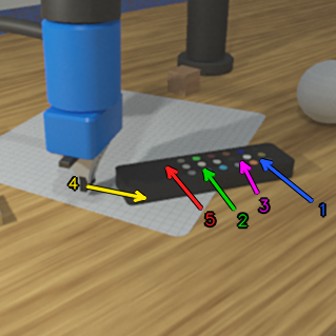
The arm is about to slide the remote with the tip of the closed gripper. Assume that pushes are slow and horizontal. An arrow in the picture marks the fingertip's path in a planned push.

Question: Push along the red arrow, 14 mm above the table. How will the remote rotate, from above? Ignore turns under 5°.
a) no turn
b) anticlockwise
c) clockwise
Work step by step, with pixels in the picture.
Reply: The push goes from (200, 208) to (167, 168).
In the picture, it goes mostly up.
The center of mass is at (204, 171). Projected to the push's height, it's at (205, 167).
The push's line passes left of the center of mass.
Pushing up, left of the center of mass, turns it clockwise.
Answer: c
